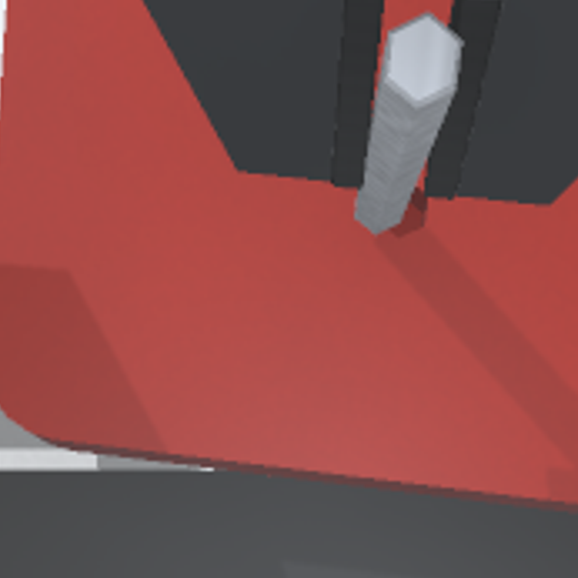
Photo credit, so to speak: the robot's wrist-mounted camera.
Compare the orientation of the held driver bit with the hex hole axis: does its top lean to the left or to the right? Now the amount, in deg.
2 degrees right

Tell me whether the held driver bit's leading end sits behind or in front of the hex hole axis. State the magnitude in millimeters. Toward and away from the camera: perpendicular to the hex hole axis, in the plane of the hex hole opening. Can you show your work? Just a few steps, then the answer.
Tip at [378, 206], hex hole at [402, 208]
Gap along the axis ≈ 1.8 mm
Pushed straight in, it lands at [377, 212]
Its miss has a component of 8.8 px toward the viewer
Scale that way ≈ 11.99 px/mm
Offset = 8.8 / 11.99 = 0.7 mm
Final answer: 0.7 mm in front

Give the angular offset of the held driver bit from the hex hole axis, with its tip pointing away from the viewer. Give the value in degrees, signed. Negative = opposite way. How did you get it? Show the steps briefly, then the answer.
Tip at [378, 206]
30 mm back along its center line: [400, 132]
If it were straight, that would be at [399, 72]
The difference has a component of 57.7 px toward the viewer
At about 16.44 px/mm, that's 57.7 / 16.44 = 3.5 mm
Its top leans asin(3.5 / 30) = 7° that way, so its tip points away from the viewer
Final answer: 7

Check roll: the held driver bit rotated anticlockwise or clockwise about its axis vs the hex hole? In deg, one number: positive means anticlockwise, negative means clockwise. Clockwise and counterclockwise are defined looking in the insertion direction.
0
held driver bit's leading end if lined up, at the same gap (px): [403, 202]
